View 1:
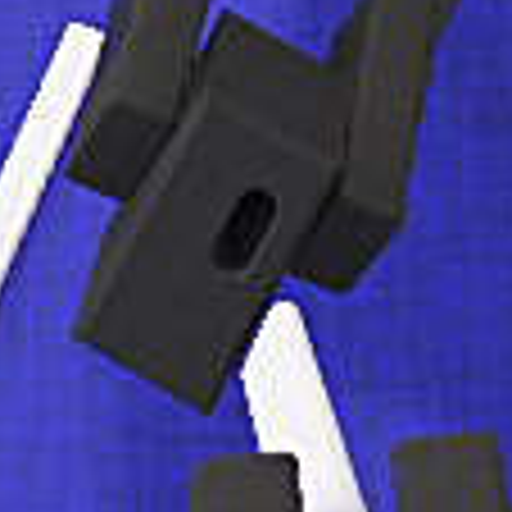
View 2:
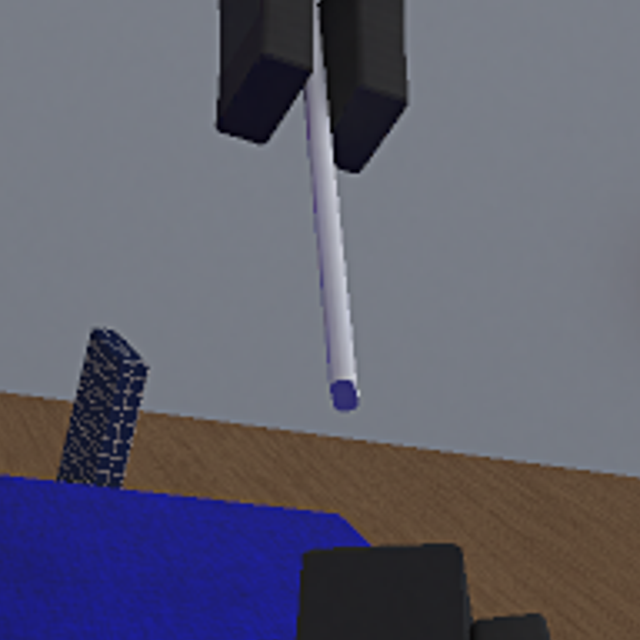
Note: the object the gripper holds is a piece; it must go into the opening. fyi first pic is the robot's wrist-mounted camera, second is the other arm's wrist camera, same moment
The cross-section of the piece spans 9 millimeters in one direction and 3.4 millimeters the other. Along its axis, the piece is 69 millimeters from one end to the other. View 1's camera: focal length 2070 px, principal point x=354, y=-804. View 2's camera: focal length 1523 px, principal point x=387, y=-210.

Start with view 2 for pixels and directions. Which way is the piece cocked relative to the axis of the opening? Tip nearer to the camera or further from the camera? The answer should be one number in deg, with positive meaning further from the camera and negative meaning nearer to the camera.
7
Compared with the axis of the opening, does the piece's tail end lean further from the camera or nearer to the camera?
nearer
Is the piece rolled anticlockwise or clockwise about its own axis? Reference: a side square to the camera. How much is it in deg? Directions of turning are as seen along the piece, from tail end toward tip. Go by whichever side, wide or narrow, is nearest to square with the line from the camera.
clockwise, 3°
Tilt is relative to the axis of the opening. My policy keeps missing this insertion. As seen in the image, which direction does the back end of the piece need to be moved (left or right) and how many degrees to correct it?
Right, 8 degrees
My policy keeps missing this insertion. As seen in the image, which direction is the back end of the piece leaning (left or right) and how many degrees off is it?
Left, 8 degrees
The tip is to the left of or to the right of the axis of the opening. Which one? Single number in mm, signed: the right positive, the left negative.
-4.5
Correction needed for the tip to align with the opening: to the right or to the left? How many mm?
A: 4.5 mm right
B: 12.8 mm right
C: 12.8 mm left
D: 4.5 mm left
A
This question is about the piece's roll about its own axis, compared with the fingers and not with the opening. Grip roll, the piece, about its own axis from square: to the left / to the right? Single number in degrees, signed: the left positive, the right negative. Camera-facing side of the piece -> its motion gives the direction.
32
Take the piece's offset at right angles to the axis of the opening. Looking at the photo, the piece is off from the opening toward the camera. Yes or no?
Yes
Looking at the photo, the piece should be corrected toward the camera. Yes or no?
No
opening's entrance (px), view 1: x=244, y=233
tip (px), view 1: x=271, y=346
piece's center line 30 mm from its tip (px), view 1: x=311, y=483
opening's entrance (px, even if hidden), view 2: x=370, y=594
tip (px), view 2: x=344, y=395
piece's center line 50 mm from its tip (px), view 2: x=315, y=95
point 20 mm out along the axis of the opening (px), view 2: x=375, y=443
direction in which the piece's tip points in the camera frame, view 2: [0.11, 0.66, -0.74]
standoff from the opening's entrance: 26.0 mm
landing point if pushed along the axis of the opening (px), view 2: x=333, y=587
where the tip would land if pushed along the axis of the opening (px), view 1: x=284, y=236
